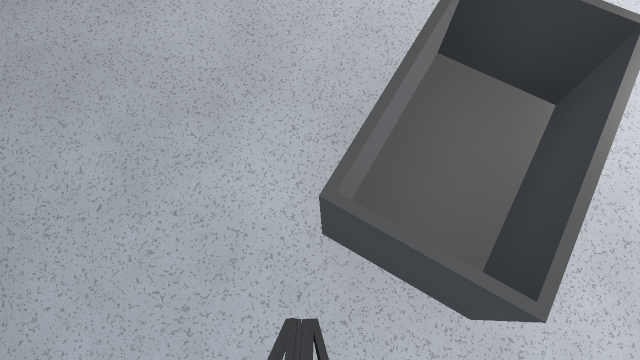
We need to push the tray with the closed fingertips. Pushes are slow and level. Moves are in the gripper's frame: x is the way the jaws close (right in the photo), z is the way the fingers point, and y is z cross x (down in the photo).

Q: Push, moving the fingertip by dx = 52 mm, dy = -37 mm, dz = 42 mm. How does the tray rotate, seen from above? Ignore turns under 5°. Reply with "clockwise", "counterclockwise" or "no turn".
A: no turn

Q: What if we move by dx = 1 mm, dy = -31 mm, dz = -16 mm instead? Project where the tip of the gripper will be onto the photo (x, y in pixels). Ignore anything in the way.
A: [300, 294]
